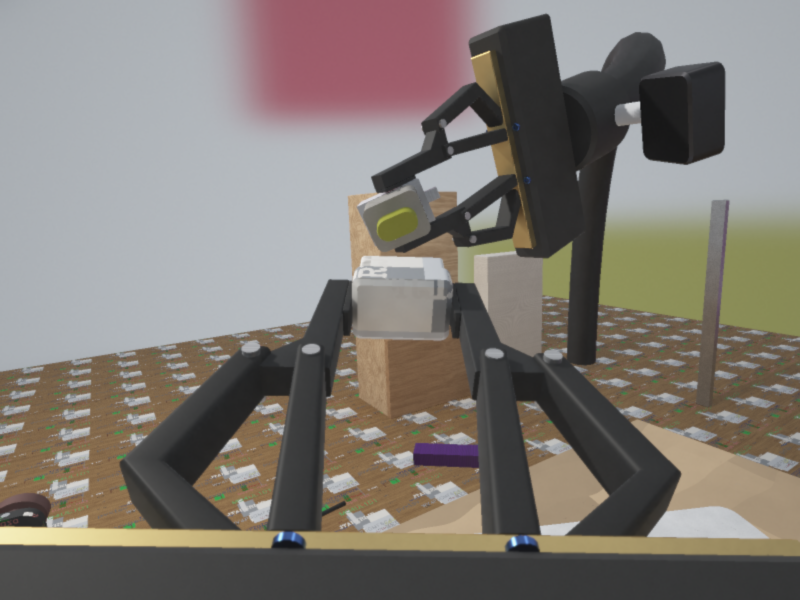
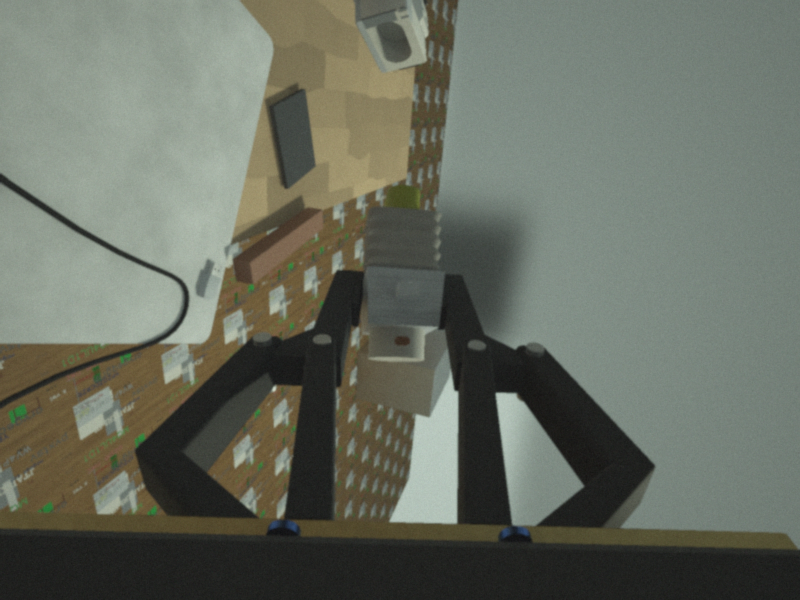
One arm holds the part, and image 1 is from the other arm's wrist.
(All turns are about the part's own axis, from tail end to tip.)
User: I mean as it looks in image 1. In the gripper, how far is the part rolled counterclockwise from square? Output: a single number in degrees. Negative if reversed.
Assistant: +6.4

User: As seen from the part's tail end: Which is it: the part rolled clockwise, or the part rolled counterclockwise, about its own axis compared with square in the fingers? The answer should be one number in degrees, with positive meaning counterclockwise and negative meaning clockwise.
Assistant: -6.4

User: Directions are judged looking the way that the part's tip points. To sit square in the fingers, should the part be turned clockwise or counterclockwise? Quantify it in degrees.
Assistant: 6.4° counterclockwise

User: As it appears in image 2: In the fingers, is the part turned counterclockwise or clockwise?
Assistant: Clockwise
